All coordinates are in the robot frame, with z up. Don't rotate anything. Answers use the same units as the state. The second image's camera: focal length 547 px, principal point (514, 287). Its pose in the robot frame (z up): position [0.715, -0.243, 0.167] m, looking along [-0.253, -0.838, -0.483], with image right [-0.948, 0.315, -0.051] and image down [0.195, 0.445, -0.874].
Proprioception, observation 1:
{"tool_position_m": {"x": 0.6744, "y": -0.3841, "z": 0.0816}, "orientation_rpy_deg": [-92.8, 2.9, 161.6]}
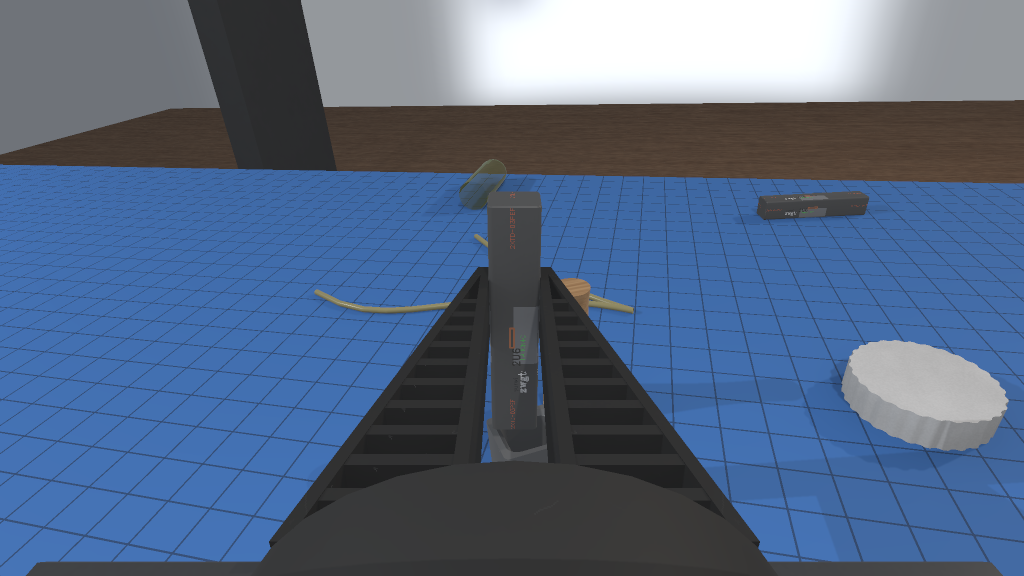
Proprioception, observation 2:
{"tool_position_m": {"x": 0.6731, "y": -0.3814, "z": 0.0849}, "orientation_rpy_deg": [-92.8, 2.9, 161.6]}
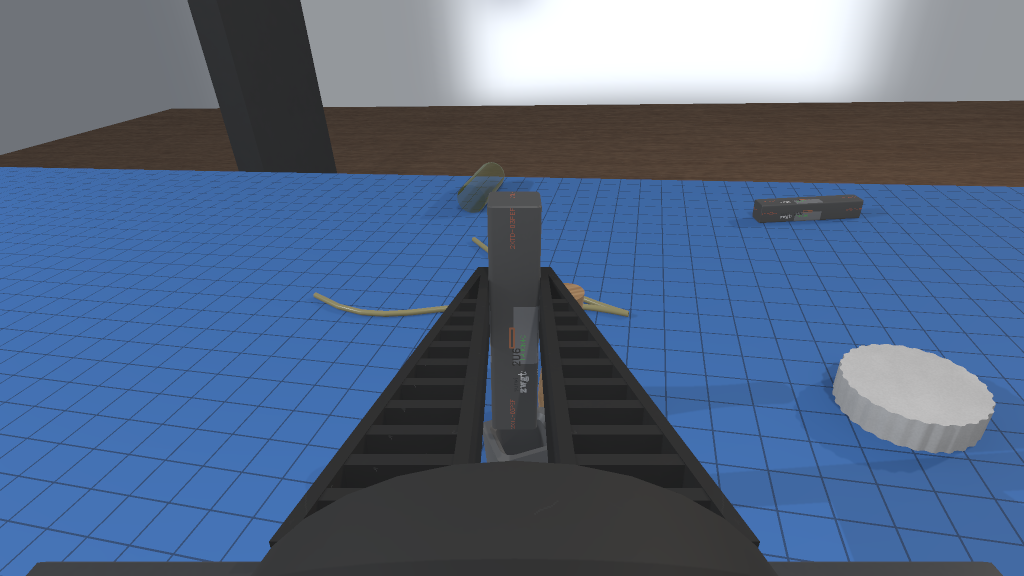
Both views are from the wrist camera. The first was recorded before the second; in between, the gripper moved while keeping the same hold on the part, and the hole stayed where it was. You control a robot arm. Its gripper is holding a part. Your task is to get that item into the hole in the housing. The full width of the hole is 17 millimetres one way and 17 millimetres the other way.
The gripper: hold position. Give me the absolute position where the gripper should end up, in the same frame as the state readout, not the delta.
{"x": 0.6731, "y": -0.3814, "z": 0.0849}
